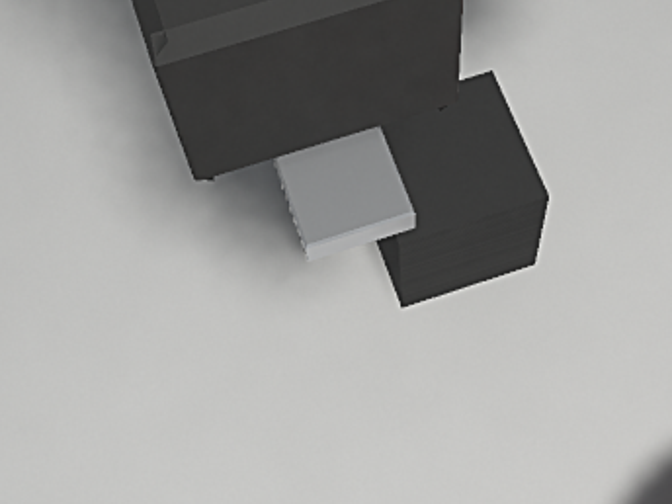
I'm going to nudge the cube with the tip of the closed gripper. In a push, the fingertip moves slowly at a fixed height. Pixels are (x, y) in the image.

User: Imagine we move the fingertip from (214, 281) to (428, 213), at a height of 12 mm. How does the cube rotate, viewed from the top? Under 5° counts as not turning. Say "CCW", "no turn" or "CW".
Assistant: no turn
